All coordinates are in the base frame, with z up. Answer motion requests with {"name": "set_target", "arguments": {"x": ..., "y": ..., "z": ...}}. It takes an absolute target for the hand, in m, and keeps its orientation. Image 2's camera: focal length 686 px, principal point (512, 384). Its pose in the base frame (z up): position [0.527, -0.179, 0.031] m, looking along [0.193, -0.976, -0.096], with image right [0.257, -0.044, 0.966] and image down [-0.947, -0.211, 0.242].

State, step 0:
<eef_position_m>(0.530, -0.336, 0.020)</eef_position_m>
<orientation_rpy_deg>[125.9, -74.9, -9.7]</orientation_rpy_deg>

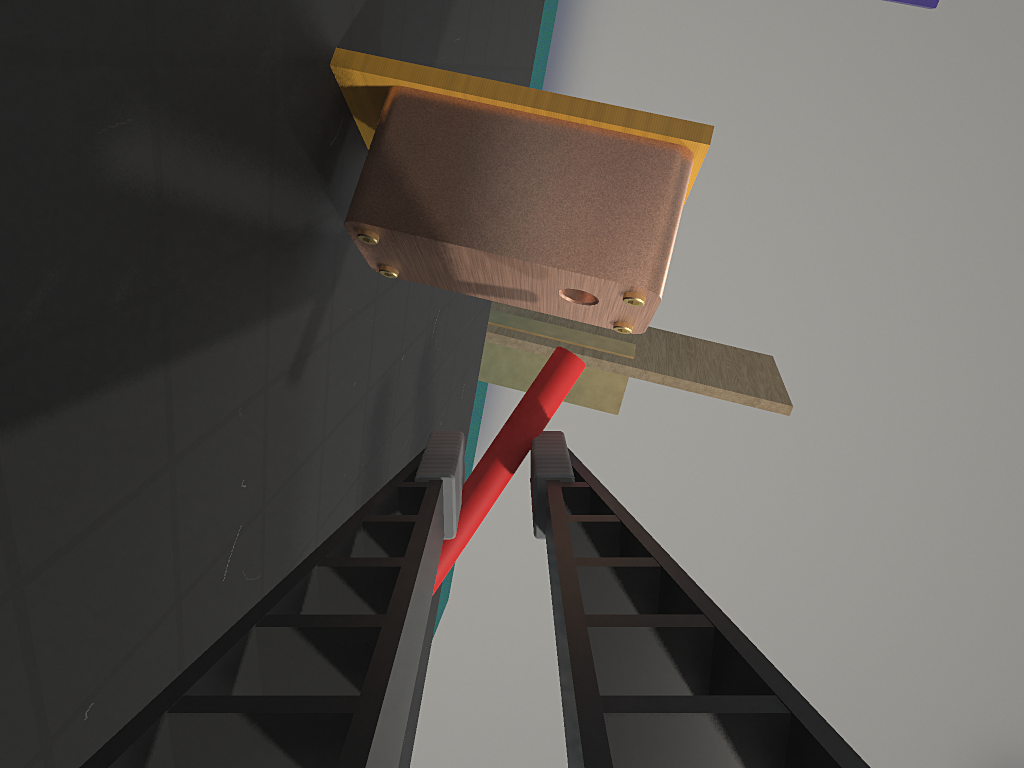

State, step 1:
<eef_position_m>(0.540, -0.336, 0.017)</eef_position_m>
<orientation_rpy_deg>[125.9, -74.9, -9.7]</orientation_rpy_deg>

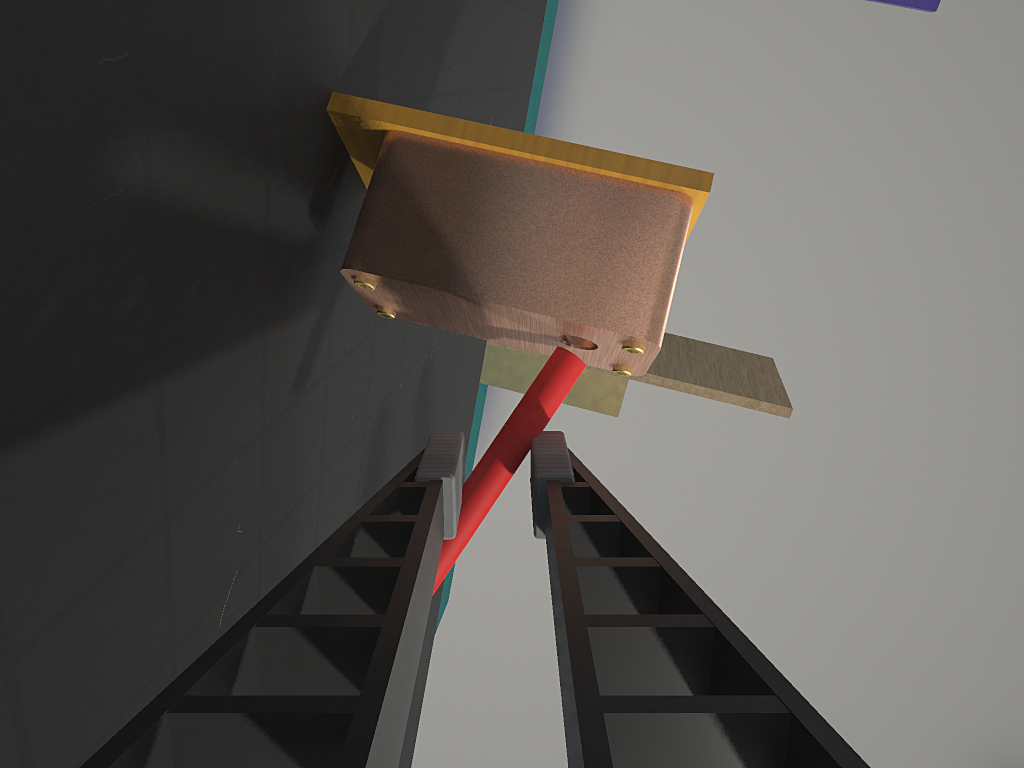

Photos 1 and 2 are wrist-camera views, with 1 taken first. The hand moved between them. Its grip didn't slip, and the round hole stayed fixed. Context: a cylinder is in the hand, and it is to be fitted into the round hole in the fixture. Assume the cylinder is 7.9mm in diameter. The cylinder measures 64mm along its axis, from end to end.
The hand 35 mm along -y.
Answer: {"name": "set_target", "arguments": {"x": 0.540, "y": -0.371, "z": 0.017}}
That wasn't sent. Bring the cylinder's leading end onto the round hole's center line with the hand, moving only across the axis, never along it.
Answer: {"name": "set_target", "arguments": {"x": 0.540, "y": -0.334, "z": 0.018}}
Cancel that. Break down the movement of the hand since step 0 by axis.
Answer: (0.010, 0.000, -0.003)
